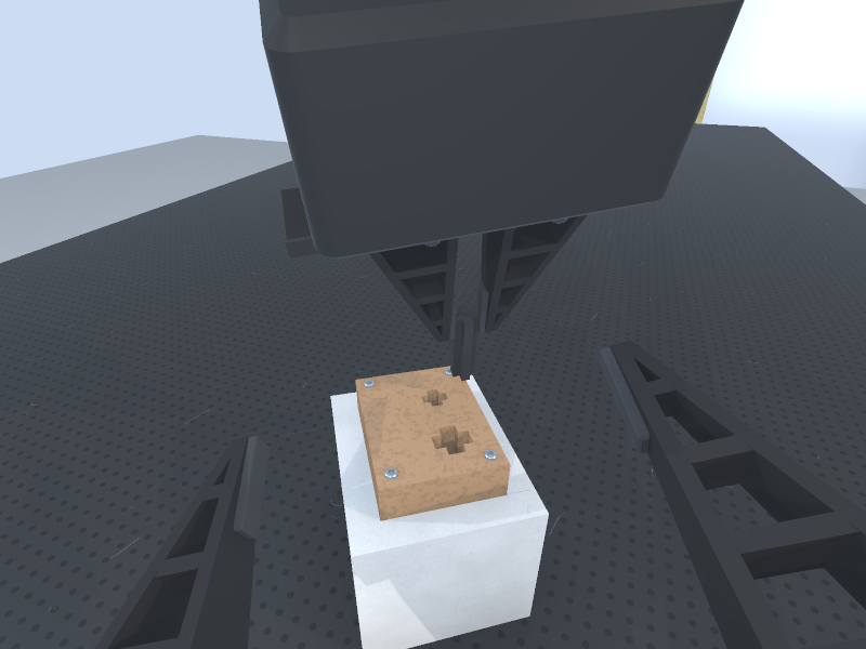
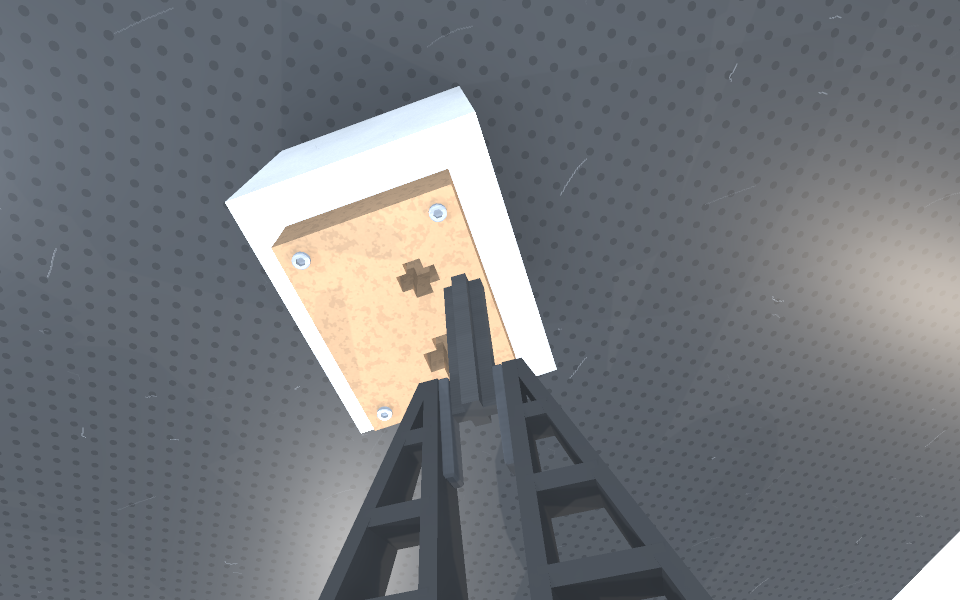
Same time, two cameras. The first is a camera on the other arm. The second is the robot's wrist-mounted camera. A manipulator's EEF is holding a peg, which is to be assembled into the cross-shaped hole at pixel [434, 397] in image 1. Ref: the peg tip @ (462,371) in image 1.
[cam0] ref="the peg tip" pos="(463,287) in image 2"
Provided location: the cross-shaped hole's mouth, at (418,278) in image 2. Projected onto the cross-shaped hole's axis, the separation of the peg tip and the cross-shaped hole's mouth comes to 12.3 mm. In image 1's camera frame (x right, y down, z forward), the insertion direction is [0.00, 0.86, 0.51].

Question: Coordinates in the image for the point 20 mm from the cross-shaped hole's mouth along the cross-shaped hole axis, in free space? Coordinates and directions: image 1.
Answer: (435,358)
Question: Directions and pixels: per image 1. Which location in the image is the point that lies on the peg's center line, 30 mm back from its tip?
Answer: (465,324)
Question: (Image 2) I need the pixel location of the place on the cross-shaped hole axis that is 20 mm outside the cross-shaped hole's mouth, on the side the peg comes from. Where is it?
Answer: (417,315)
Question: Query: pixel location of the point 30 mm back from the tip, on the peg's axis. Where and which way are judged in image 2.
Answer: (474,392)
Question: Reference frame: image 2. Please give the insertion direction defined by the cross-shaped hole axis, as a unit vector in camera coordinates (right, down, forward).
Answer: [-0.10, -0.46, 0.88]
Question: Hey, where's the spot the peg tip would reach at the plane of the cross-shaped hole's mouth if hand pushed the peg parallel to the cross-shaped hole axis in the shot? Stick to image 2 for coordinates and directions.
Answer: (460,267)
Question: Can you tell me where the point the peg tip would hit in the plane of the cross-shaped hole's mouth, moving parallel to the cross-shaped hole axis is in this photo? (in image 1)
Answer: (461,394)
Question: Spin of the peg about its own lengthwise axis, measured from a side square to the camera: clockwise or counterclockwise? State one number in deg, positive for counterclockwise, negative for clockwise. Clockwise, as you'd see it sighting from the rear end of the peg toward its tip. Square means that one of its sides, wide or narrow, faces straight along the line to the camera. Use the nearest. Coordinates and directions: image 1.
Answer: 19
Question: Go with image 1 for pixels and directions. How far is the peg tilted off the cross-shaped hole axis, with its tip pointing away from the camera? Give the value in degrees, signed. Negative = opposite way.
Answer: 19
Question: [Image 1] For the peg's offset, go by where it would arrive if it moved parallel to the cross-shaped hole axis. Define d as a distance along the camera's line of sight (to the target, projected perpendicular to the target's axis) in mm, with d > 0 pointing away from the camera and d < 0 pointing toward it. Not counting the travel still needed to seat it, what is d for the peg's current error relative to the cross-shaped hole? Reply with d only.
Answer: 2.5
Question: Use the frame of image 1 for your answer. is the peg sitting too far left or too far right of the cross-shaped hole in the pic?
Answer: too far right
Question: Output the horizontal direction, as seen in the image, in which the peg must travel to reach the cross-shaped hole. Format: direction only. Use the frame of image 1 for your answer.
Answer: left
